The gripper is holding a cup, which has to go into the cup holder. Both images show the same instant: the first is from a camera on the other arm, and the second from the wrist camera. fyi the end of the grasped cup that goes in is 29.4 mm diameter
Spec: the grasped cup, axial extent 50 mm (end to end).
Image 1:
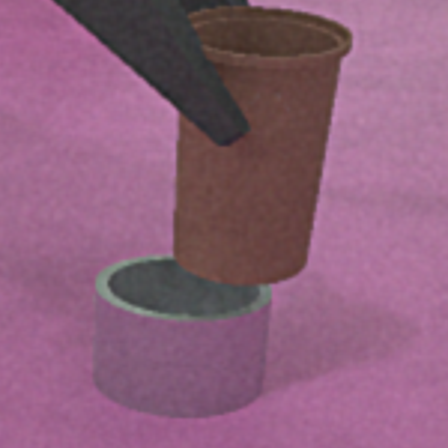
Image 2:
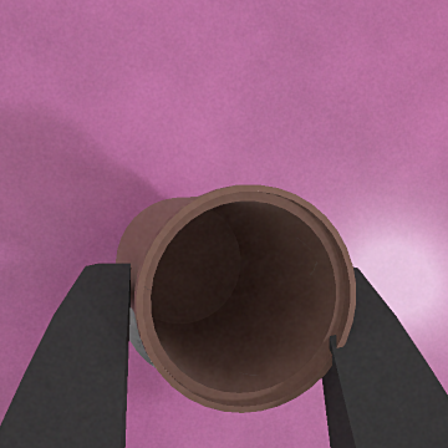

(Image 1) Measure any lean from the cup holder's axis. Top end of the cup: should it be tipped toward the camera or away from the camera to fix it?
away

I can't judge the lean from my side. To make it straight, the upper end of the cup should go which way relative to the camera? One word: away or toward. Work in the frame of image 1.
away

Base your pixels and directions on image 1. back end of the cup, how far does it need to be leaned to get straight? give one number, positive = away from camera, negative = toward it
+5.9°

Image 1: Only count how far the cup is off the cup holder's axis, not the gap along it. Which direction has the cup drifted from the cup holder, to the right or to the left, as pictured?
It has drifted to the right.

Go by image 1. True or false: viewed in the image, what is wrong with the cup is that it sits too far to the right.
True

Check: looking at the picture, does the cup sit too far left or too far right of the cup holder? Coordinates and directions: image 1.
Too far right

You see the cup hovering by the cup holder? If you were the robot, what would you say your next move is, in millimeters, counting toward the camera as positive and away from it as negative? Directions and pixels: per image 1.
+3.3 mm

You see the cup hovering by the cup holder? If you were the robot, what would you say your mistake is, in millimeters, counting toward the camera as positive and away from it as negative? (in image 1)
-3.3 mm
